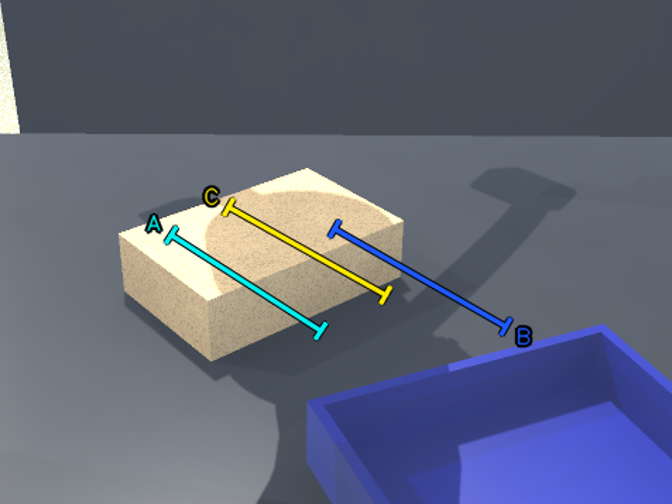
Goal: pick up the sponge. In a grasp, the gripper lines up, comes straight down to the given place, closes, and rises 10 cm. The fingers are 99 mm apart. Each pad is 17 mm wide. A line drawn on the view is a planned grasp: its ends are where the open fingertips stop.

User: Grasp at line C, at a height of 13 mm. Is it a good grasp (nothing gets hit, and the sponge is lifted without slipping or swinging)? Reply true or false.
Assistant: true
